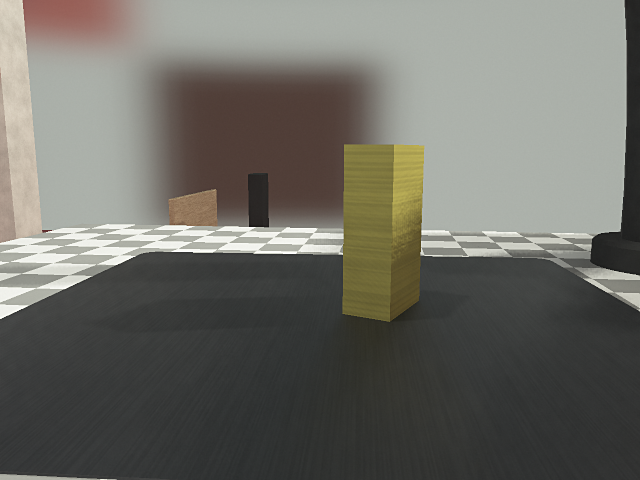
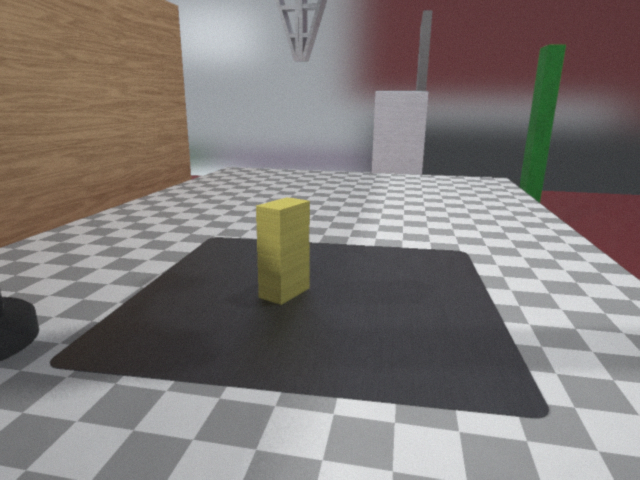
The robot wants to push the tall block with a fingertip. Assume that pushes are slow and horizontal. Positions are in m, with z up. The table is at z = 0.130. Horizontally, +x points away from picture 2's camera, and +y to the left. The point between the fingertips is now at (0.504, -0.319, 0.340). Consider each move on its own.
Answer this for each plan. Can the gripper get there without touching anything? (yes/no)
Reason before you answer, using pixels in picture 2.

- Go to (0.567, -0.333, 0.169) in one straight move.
Path of the gripper's tip: (301, 61) to (318, 253)
Height above the table: 0.210 m to 0.039 m
After 0.153 m, a finger hits the tall block at (305, 201).
Answer: no

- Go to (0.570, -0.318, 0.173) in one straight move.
Path of the gripper's tip: (301, 61) to (303, 248)
Height above the table: 0.210 m to 0.043 m
After 0.132 m, a finger hits the tall block at (299, 203).
Answer: no

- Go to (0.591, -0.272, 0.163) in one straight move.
Path of the gripper's tip: (301, 61) to (260, 250)
Height above the table: 0.210 m to 0.033 m
After 0.136 m, a finger hits the tall block at (266, 202).
Answer: no
